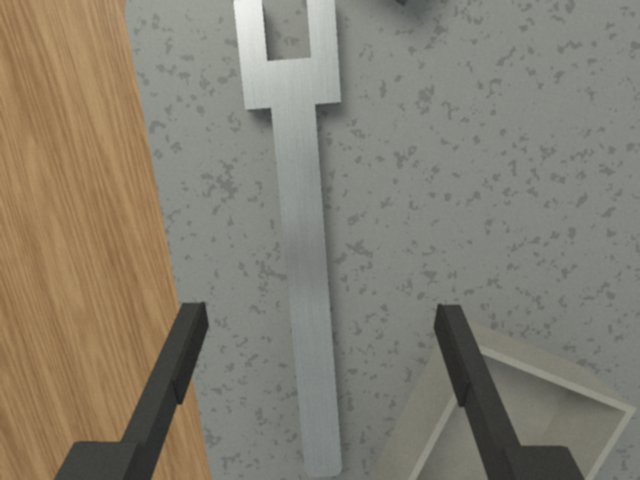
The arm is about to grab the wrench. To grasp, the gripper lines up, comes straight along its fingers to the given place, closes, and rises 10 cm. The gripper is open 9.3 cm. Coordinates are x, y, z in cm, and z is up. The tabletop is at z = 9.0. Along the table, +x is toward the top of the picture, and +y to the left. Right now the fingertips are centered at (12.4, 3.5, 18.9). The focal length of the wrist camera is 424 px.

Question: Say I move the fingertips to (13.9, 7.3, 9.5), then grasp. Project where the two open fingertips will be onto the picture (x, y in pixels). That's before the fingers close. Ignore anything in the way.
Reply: (184, 235) and (334, 236)

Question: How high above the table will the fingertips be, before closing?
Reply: 0.5 cm

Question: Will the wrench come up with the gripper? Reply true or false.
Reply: true
